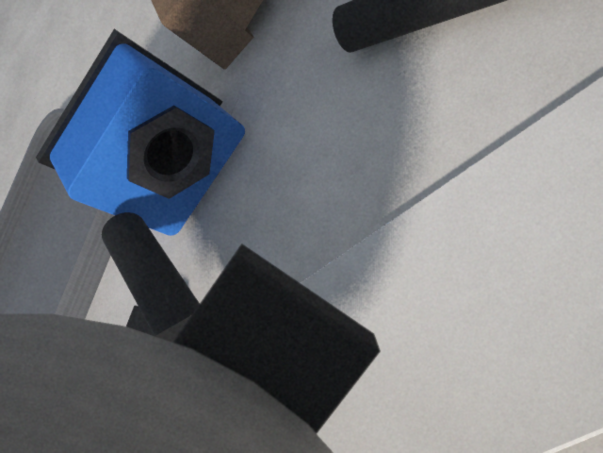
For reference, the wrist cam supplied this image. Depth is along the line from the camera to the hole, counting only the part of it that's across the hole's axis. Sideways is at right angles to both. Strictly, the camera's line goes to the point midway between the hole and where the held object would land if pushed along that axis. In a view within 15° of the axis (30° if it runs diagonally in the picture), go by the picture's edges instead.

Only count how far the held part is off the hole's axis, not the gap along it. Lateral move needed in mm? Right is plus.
29.8 mm
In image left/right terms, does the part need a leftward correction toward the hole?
No
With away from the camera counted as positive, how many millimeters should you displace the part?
-11.2 mm
